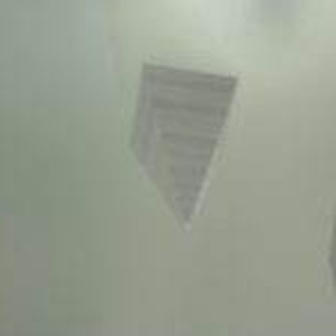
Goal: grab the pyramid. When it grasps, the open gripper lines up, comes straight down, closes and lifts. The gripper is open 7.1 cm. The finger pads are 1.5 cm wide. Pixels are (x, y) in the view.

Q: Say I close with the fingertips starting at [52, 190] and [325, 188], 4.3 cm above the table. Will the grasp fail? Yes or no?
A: No
